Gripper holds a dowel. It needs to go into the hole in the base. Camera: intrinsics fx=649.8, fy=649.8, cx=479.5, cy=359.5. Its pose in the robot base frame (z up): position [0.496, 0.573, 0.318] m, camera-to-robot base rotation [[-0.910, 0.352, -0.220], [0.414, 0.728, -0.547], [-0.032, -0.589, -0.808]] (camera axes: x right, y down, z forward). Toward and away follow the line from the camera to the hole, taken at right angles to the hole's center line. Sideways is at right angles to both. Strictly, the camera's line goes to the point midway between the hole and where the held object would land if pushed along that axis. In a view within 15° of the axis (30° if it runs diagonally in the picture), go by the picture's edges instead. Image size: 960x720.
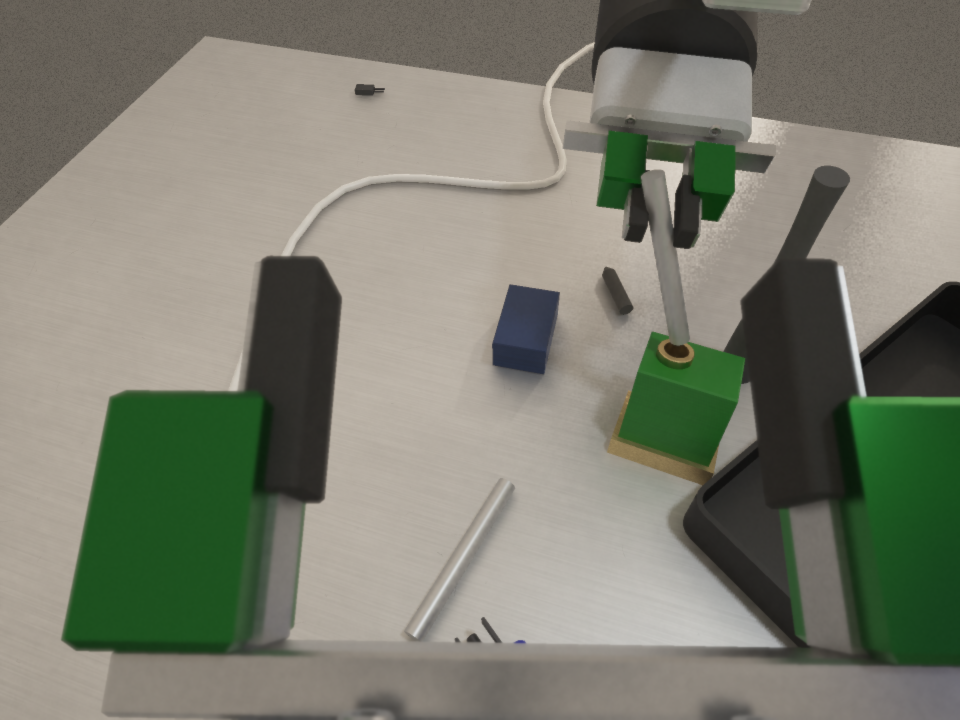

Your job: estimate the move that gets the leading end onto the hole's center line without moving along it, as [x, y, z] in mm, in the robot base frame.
[0.4, 0.7, 0.2]
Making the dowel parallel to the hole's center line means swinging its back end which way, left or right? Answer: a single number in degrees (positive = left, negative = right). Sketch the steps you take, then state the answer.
Leading end at [679, 339]
50 mm back along its center line: [663, 242]
If it were straight, that would be at [713, 241]
The difference has a component of 46.5 px left
At about 2.6 px/mm, that's 46.5 / 2.6 = 17.9 mm
Its back end leans asin(17.9 / 50) = 21° that way, so its leading end points right
Answer: -21
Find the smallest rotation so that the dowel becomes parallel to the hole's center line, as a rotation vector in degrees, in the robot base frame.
[-12, -17, -5]
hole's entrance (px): [676, 349]
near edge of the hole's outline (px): [674, 357]
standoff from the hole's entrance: 5.7 mm
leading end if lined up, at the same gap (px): [679, 340]
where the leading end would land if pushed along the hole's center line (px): [676, 348]
